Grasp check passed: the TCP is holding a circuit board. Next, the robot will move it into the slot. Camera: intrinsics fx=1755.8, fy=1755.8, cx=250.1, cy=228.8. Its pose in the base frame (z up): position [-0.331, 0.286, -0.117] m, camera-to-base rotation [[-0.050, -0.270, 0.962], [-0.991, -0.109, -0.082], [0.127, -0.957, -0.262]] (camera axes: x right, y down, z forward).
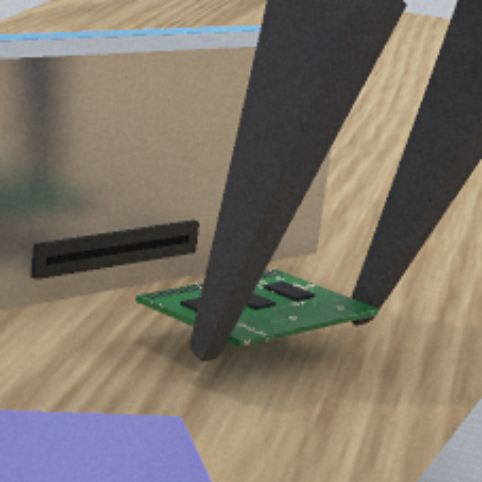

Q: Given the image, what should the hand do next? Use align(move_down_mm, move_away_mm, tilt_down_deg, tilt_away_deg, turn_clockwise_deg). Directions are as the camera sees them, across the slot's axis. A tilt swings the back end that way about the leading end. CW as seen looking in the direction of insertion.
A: align(0.2, 0.1, 0, 0, 0)

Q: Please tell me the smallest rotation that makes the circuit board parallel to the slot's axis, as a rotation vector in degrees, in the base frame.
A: [0, 0, 0]

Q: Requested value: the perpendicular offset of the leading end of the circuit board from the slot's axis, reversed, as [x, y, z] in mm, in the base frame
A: [0.0, 0.0, -0.2]

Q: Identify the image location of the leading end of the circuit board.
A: (208, 284)

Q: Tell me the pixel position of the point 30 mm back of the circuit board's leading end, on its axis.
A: (301, 322)

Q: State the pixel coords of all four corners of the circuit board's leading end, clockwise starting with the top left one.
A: (137, 294), (274, 269), (273, 275), (136, 301)

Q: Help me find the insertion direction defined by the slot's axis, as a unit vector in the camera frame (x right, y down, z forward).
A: [-0.72, -0.27, 0.64]

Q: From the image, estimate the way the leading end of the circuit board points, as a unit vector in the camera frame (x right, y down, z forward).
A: [-0.72, -0.27, 0.64]

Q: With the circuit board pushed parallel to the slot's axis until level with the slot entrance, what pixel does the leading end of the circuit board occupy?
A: (120, 248)

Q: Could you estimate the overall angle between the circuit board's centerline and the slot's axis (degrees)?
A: 0 deg
